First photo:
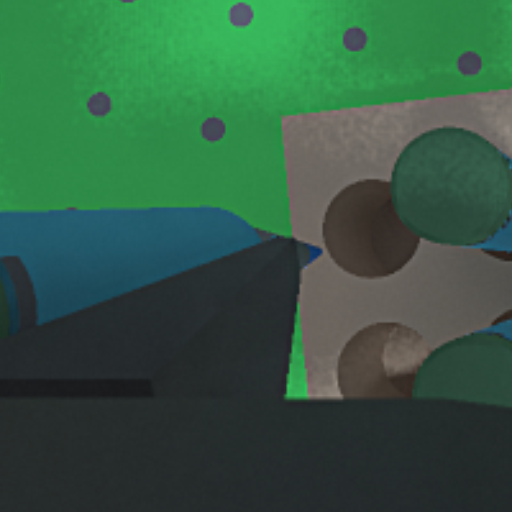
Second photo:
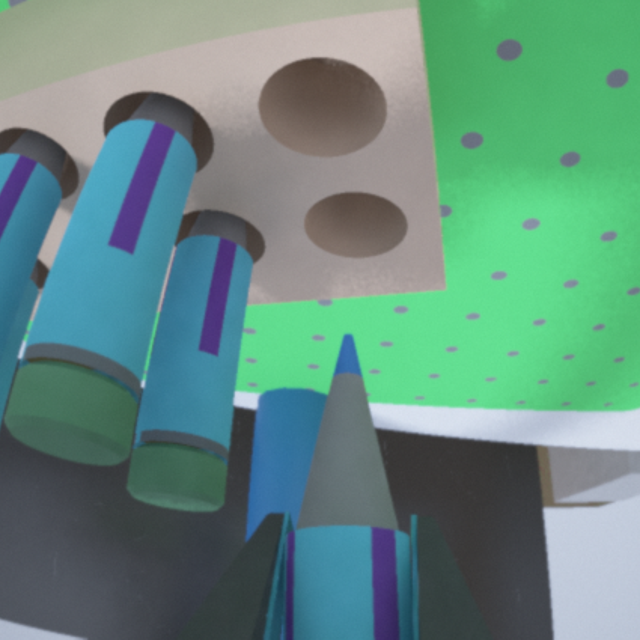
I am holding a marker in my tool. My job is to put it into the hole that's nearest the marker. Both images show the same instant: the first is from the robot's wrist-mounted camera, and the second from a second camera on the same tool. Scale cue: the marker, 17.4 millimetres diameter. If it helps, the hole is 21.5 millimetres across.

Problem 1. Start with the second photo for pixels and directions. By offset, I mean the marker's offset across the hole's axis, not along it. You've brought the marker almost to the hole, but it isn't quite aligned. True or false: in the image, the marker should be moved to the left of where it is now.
False
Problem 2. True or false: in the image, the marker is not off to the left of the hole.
False
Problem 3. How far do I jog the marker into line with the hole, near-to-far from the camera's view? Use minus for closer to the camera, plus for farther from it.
+6 mm
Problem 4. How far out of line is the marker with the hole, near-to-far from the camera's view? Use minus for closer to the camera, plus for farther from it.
-6 mm
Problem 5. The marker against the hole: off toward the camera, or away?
toward the camera
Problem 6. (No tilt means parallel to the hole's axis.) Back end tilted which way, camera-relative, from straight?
Toward the camera.
